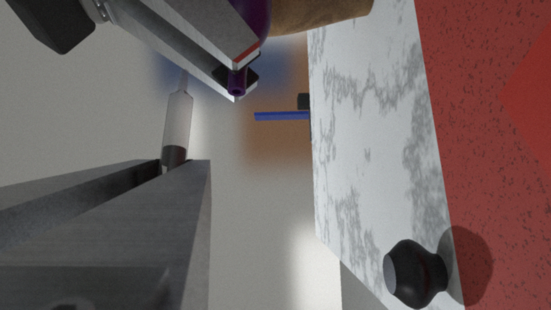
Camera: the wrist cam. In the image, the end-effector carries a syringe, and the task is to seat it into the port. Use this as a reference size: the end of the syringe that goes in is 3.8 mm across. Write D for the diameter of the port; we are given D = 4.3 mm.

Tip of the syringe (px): (184, 71)
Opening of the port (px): (236, 91)
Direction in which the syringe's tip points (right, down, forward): [0.01, -0.93, 0.36]
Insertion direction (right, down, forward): [0.01, -0.93, 0.36]
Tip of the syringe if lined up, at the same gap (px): (236, 92)
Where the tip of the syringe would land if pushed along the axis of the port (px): (184, 70)
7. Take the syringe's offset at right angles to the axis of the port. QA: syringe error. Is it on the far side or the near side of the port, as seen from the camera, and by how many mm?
Near side, 11 mm
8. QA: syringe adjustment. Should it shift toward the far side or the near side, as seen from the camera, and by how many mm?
Far side, 11 mm
